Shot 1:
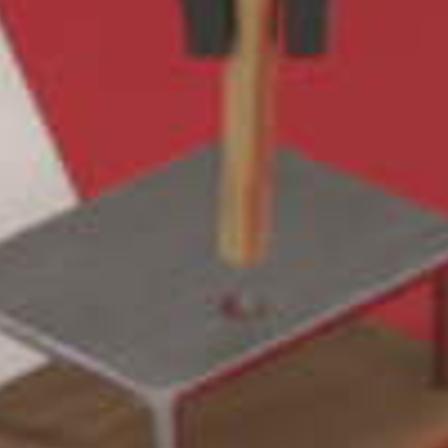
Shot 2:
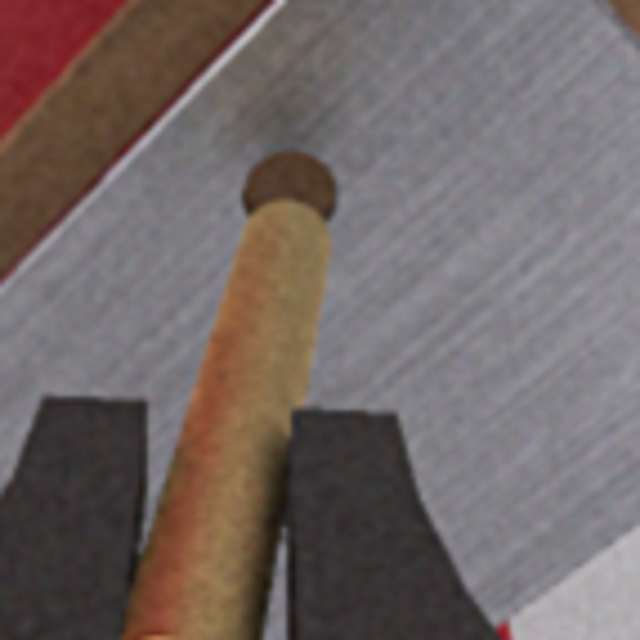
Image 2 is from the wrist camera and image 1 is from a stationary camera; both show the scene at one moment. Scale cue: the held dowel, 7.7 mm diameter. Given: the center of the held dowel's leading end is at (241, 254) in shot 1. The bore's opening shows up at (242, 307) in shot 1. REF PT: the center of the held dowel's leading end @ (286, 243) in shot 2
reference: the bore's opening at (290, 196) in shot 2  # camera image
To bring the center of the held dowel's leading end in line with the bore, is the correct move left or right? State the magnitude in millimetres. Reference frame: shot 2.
right, 0.3 mm
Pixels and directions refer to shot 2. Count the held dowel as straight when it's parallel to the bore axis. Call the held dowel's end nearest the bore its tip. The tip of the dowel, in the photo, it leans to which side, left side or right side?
right
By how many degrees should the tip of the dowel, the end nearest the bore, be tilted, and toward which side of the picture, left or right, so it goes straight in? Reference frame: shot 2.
5.0° to the left
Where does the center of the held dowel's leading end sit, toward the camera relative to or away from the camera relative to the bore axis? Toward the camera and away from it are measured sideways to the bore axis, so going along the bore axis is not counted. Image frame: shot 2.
toward
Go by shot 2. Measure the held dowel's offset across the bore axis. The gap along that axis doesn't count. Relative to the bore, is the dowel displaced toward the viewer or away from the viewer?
Toward the viewer
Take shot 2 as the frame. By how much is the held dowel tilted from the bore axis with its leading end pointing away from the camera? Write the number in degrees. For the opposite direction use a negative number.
7.6
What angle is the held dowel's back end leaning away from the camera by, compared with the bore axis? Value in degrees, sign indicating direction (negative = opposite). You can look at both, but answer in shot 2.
-7.6
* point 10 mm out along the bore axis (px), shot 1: (240, 255)
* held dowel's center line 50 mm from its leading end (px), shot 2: (216, 530)
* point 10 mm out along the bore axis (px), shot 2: (290, 249)
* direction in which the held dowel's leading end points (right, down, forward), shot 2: [0.10, -0.53, 0.84]
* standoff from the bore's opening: 10.6 mm
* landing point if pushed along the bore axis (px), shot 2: (286, 187)
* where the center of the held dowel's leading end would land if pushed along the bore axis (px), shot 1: (244, 309)
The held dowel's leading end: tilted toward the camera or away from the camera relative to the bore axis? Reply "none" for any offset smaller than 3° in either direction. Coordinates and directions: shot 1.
away
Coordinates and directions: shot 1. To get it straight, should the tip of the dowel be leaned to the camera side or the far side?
Lean it 7.9° to the camera side.
